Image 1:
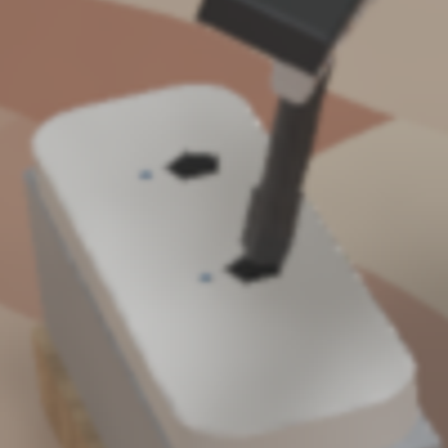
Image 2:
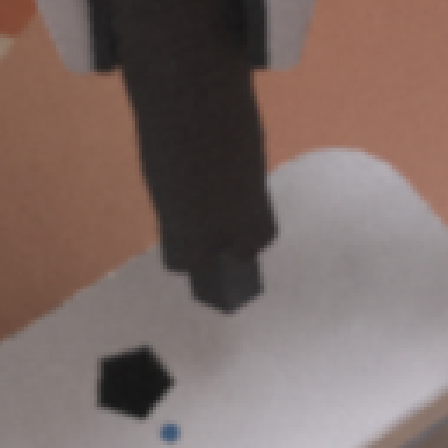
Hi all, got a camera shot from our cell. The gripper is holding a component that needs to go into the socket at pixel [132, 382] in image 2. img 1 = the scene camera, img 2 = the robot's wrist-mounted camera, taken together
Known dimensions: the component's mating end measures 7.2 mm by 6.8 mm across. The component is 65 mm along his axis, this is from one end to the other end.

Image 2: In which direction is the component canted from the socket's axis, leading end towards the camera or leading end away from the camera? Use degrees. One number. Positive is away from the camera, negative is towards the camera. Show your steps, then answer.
Leading end at x=228, y=289
30 mm back along its center line: x=187, y=61
If it were straight, that would be at x=201, y=132
The difference has a component of 79.9 px away from the camera
At about 9.69 px/mm, that's 79.9 / 9.69 = 8.2 mm
Its top leans asin(8.2 / 30) = 16° that way, so its leading end points towards the camera
Answer: -16
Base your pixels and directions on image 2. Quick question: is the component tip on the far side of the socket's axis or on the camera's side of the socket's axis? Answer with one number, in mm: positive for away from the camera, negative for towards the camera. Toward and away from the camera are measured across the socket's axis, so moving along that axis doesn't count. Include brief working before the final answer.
Image 2: leading end at x=228, y=289, socket at x=132, y=382
Image 1: leading end at x=265, y=252, socket at x=255, y=267
Let g be the gap along the axis, d the offset away from image 2's camera, and s the offset to the right in image 2
s ≈ 12.1 mm
In image 2 it looks 5.7 mm out along the axis: 0.4 g + 0.91 d - 0.09 s = 5.7
In image 1 it looks 1.9 mm out along the axis: 0.85 g - 0.06 d - 0.53 s = 1.9
Solving: g = 10.0 mm, d = 3.1 mm
Answer: +3.1
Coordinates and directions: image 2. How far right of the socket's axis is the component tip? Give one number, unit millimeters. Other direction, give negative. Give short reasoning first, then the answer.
Leading end at x=228, y=289, socket at x=132, y=382
Gap along the axis ≈ 9.9 mm
Pushed straight in, it lands at x=235, y=329
Its miss has a component of 113.2 px right
Scale that way ≈ 9.38 px/mm
Offset = 113.2 / 9.38 = 12.1 mm
Answer: +12.1
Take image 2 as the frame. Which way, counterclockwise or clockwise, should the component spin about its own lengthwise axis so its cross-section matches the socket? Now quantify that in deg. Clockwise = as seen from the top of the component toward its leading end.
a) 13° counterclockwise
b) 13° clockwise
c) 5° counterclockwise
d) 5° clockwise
a
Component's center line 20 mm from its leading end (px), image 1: x=294, y=130
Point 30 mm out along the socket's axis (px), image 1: x=235, y=81
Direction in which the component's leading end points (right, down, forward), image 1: [-0.25, 0.83, 0.51]
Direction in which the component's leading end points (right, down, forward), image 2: [0.07, 0.59, 0.81]
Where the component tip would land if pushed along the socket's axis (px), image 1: x=272, y=313
